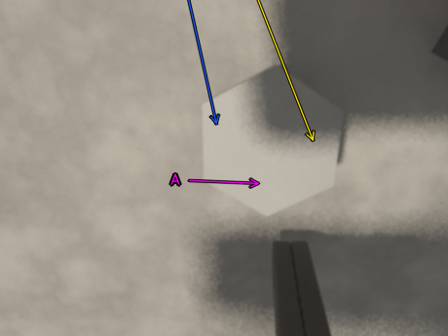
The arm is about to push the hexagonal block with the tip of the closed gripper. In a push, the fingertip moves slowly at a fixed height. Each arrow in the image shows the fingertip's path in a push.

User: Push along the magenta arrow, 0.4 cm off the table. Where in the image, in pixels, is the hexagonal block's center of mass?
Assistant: (270, 137)

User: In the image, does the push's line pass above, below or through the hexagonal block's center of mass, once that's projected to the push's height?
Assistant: Below it

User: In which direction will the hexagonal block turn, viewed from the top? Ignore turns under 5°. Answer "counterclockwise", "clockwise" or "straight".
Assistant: counterclockwise
